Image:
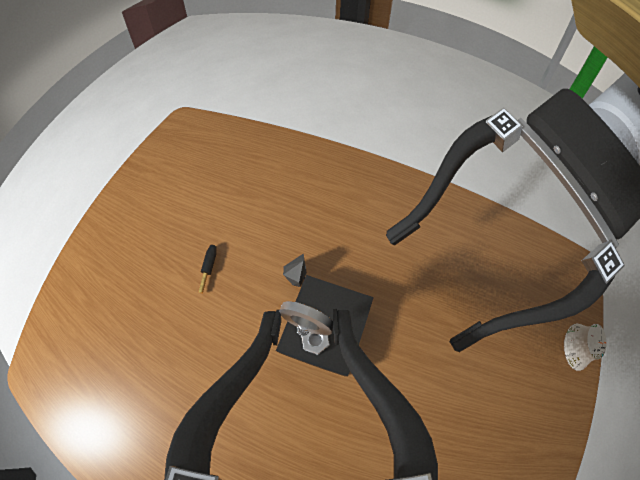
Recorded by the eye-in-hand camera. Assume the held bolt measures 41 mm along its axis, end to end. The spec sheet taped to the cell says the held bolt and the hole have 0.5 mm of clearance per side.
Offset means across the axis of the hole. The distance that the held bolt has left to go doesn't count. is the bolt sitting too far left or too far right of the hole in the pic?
too far left
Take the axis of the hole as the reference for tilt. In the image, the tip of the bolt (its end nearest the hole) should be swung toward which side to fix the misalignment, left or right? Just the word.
right
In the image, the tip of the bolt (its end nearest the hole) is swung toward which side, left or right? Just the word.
left
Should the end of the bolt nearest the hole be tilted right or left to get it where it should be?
right
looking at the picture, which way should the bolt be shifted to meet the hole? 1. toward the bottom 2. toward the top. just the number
1
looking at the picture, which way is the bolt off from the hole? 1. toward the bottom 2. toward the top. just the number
2
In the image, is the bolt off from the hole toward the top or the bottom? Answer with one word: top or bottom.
top
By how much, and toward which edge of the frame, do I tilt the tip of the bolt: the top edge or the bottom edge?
4° toward the top edge
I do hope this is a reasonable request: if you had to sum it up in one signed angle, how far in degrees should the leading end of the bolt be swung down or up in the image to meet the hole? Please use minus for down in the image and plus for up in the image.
+4°
